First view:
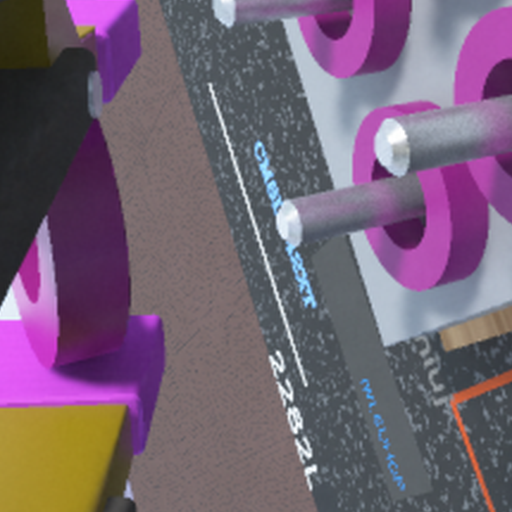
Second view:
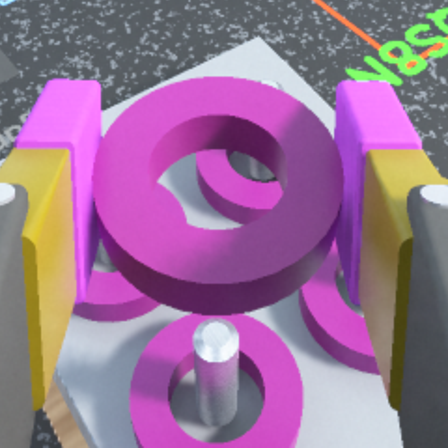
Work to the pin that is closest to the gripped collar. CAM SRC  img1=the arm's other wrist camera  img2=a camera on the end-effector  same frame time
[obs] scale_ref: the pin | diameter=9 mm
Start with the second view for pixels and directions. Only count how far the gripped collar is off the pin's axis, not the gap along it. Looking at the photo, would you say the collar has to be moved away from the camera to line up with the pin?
Yes

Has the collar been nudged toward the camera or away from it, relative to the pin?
Toward it

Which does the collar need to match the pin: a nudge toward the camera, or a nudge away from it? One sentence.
It needs a nudge away from the camera.
